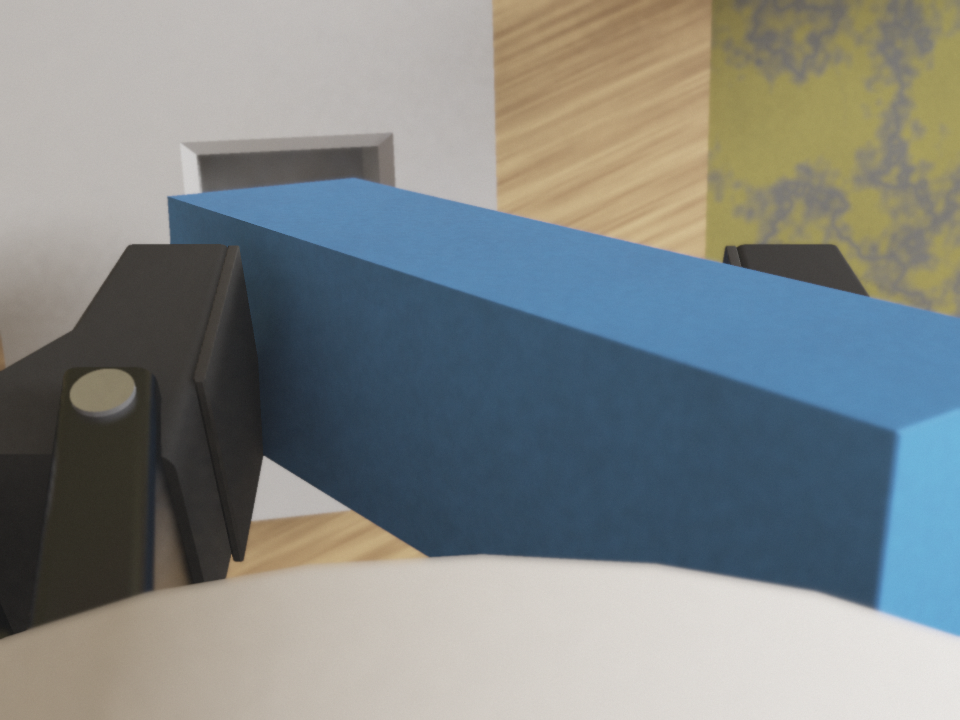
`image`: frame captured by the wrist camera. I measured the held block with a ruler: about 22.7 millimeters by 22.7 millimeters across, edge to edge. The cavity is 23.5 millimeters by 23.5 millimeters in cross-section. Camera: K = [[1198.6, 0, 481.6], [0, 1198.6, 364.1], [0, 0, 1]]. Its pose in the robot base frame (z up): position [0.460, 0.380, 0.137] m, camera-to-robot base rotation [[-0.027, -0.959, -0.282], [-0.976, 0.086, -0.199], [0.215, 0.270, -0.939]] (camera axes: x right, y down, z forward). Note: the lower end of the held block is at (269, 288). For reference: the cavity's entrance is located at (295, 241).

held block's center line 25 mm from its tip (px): (396, 338)
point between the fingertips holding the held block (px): (482, 340)
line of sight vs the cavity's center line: 11 deg
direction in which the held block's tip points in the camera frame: [-0.62, -0.24, 0.75]
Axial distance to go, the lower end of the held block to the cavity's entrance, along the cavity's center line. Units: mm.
Unclear when looking along the axis: roughly 16 to 33 mm. A look from the side would help.
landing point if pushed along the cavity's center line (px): (259, 247)
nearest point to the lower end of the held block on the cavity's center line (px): (311, 281)
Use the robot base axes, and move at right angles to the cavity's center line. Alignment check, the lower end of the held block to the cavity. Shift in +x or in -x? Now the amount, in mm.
0.4 mm +x
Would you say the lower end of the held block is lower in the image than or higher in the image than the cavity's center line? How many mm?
0.6 mm lower
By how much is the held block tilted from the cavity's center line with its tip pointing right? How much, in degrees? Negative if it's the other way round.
-26
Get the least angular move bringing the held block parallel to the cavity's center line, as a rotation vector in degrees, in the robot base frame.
[-26, 2, 0]
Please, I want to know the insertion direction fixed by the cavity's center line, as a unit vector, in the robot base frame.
[0.00, 0.00, -1.00]
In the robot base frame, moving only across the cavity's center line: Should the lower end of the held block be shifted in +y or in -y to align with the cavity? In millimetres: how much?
4.7 mm -y
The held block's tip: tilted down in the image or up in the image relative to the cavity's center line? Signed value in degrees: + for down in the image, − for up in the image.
-1
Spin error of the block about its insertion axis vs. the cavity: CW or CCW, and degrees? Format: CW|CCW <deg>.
CW 2
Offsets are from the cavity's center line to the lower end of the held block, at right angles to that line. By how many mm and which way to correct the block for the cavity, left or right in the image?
4.7 mm right
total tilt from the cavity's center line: 26 deg
